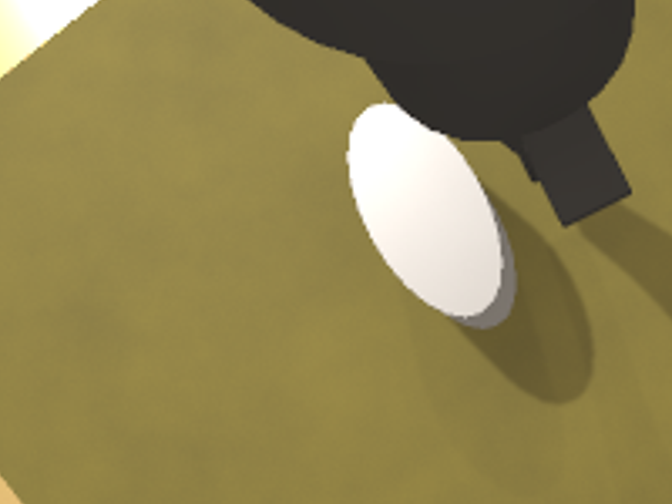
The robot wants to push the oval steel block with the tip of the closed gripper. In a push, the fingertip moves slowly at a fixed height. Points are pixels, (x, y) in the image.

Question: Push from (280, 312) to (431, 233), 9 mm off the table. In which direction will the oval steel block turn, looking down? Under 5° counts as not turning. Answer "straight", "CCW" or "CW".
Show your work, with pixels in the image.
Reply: In the image, it goes mostly right.
The center of mass is at (436, 222). Projected to the push's height, it's at (442, 228).
The push's line passes through the center of mass.
Pushing right, through the center of mass, slides it with almost no turn.
Answer: straight
